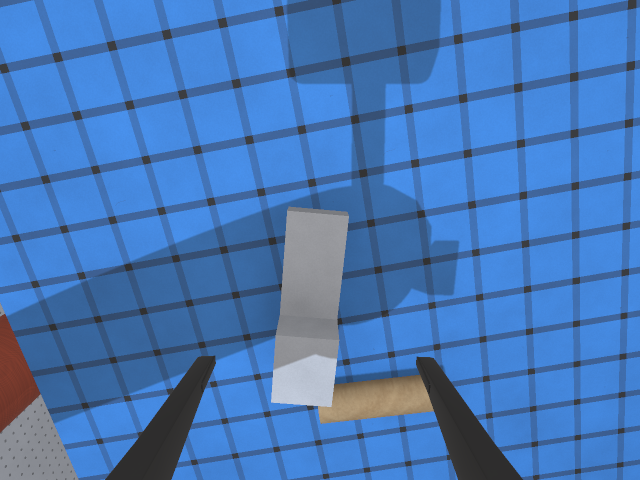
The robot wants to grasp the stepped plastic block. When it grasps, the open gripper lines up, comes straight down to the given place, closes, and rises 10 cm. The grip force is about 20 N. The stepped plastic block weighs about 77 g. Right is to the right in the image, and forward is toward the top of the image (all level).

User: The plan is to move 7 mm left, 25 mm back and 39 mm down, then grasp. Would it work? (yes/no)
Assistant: no

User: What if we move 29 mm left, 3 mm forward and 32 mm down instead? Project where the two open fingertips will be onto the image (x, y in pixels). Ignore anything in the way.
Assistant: [174, 319] and [345, 320]

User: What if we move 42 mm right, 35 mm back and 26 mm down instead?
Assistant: [312, 389] and [479, 389]

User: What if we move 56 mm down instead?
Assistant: [239, 304] and [392, 305]

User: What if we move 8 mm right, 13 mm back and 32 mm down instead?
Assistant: [248, 347] and [415, 348]
